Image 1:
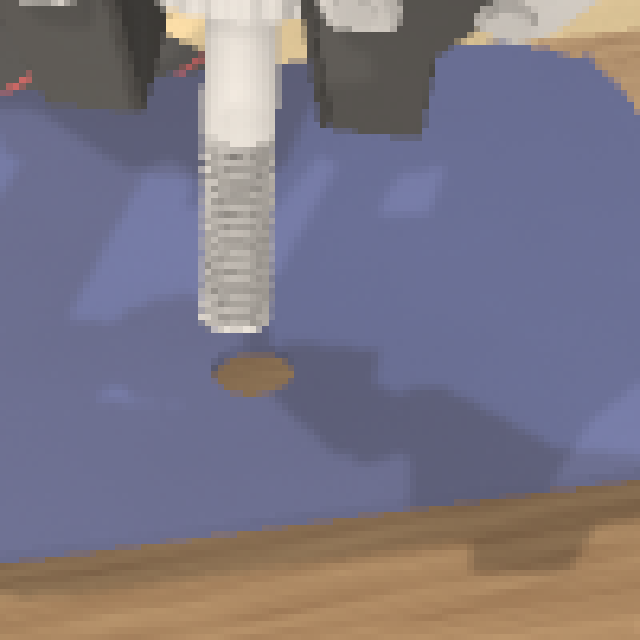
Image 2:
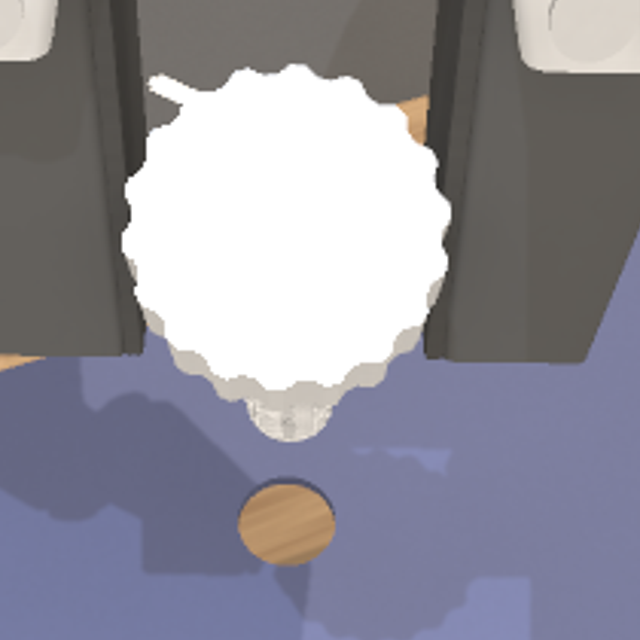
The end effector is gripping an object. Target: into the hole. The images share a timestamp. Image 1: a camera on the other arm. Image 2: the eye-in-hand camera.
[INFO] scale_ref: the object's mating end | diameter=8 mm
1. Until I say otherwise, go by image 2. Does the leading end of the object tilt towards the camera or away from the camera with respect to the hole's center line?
Away
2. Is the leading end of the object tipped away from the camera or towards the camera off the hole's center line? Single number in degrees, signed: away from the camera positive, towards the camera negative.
17
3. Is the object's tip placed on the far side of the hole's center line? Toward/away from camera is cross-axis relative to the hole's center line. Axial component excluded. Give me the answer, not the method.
Yes
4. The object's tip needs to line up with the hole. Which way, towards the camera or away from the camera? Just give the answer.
Towards
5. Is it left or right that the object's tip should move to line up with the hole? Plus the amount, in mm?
0 mm
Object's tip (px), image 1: (235, 320)
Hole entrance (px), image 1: (253, 369)
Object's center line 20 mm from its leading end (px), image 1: (239, 145)
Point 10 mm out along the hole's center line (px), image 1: (249, 299)
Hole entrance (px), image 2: (286, 520)
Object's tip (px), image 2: (289, 399)
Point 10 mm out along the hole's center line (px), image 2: (287, 473)
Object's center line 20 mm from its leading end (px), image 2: (288, 334)
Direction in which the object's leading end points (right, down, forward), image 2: [-0.02, 0.04, 1.00]
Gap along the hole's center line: 12 mm
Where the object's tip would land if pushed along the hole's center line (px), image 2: (288, 462)
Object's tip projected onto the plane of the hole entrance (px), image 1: (240, 404)
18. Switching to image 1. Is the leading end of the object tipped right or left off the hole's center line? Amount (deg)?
4° left
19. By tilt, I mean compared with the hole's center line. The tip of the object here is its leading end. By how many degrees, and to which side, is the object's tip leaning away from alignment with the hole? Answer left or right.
4 degrees, left
